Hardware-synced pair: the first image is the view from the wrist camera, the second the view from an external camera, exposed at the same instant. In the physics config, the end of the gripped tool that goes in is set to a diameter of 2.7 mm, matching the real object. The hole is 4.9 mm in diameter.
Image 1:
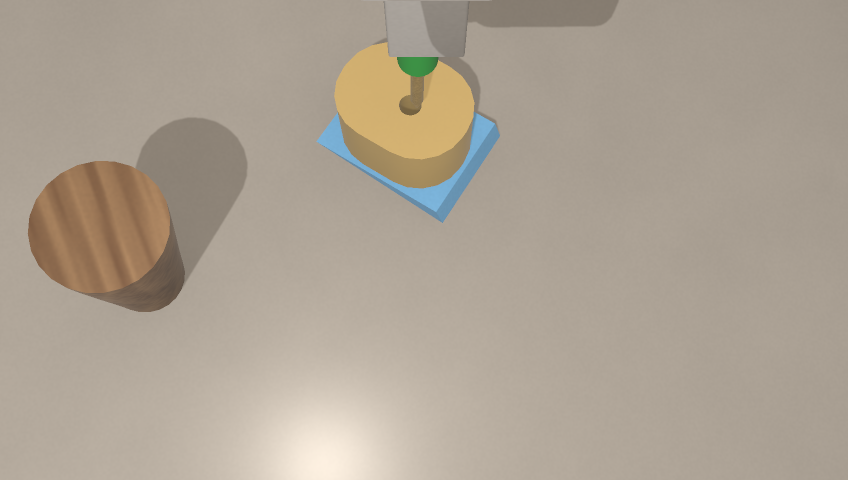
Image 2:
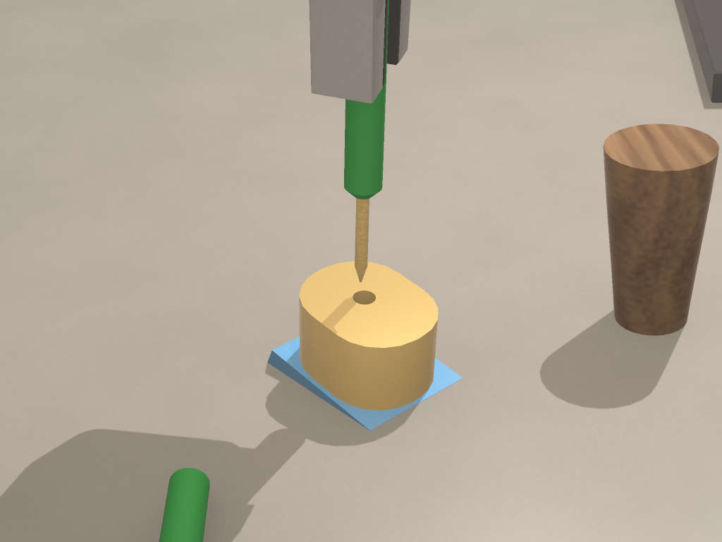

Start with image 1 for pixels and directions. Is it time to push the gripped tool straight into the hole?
No. Tilt the gripped tool's tail end 3 deg to the far side, pivoting on its leading end. Shift the gripped tool 1 mm left and 2 mm to the far side. Then guide it straight in.
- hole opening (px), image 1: x=410, y=105
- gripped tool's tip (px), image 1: x=416, y=107
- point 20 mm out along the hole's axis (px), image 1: x=408, y=57
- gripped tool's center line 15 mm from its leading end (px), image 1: x=417, y=76
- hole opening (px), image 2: x=364, y=297
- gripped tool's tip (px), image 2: x=360, y=281
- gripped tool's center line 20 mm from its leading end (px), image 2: x=362, y=198
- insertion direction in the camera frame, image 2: [-0.02, 0.81, 0.58]
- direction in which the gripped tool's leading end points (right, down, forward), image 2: [-0.02, 0.85, 0.53]
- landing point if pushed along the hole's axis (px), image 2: x=360, y=291
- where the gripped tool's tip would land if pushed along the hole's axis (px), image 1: x=416, y=112
